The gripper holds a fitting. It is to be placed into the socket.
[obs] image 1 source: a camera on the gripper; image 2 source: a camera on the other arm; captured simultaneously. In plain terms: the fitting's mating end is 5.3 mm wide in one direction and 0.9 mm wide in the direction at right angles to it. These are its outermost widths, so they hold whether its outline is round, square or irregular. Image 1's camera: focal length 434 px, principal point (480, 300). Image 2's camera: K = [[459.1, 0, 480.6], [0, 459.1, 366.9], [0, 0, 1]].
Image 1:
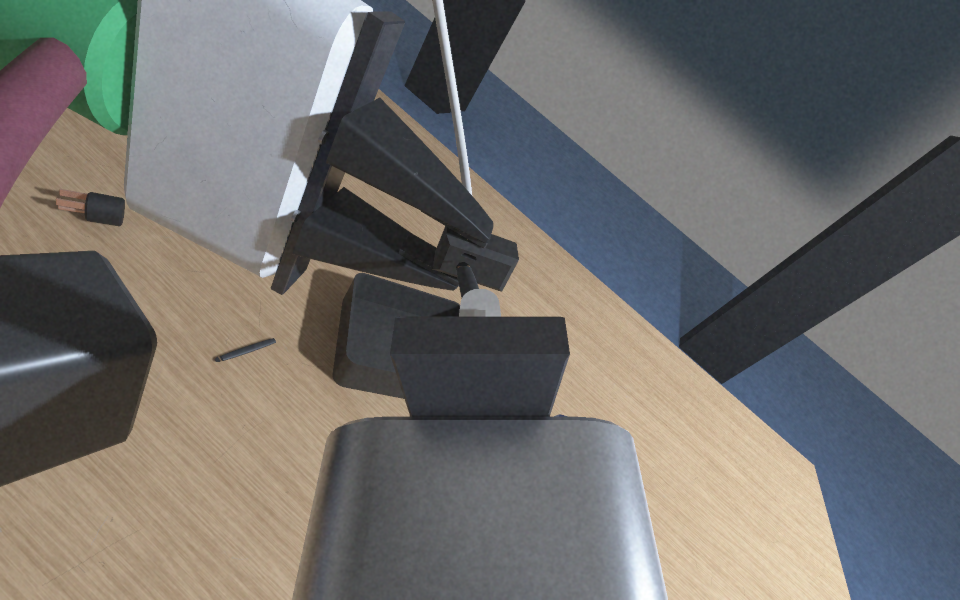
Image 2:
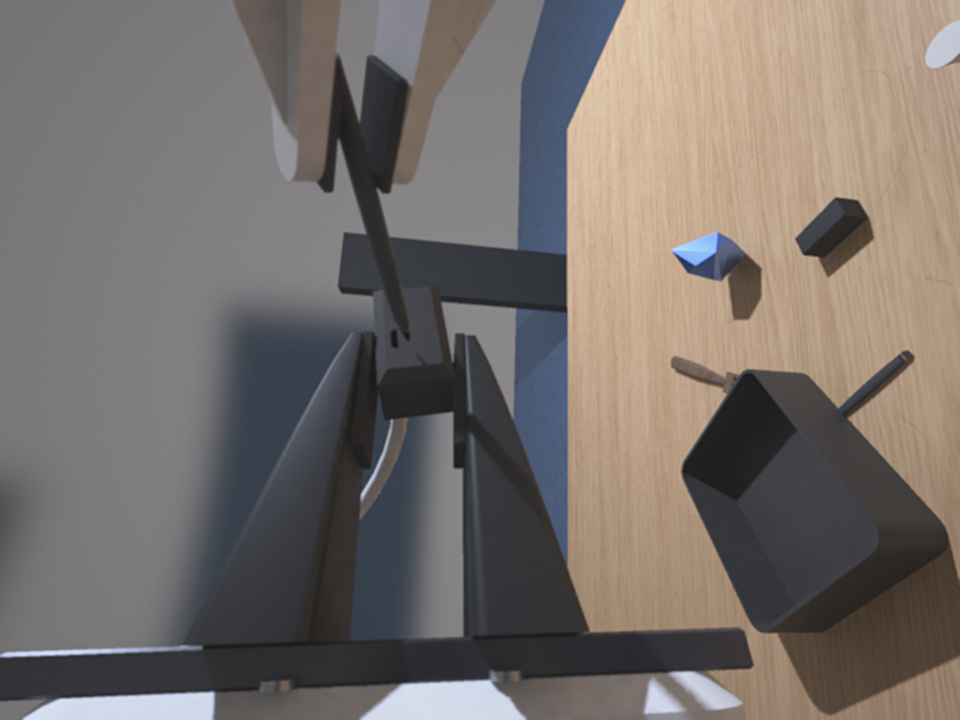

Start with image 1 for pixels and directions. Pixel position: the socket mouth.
(469, 256)
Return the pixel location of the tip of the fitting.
(462, 262)
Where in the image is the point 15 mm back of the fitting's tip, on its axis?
(467, 282)
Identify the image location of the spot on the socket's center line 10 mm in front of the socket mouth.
(468, 270)
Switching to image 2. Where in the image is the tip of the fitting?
(406, 338)
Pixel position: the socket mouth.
(394, 338)
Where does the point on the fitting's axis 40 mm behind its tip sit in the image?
(354, 151)
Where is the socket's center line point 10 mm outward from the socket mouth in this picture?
(390, 305)
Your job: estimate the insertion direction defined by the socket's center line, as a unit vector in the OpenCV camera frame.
[-0.05, 0.64, 0.77]
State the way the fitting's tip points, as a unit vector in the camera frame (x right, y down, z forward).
[0.09, 0.70, 0.71]
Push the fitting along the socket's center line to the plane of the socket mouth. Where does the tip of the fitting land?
(406, 343)
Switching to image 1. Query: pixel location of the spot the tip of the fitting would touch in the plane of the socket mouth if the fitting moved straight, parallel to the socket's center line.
(462, 260)
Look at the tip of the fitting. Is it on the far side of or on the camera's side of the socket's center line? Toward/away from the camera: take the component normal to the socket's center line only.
far side
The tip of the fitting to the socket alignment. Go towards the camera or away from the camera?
towards
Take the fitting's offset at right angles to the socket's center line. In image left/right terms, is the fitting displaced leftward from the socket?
Yes
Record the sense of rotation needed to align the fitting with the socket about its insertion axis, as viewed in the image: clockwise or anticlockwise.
clockwise
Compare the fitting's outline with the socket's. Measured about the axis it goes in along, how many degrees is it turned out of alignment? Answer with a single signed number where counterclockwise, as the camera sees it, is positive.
+21 degrees
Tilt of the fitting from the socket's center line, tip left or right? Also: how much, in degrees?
left, 9 degrees
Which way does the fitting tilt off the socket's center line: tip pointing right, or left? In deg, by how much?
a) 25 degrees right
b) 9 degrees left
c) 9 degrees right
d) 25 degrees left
b
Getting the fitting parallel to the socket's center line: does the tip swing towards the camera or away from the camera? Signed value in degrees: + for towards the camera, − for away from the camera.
5
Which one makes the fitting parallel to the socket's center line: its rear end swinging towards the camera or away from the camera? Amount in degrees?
away, 5 degrees
